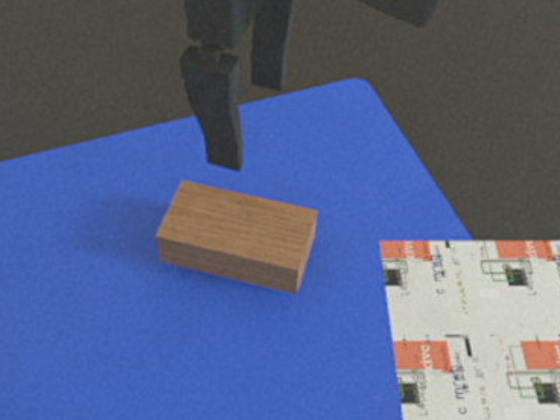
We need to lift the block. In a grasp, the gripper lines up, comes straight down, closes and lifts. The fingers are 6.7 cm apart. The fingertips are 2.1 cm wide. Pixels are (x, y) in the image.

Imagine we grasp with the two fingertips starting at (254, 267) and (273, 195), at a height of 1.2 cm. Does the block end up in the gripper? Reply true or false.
false
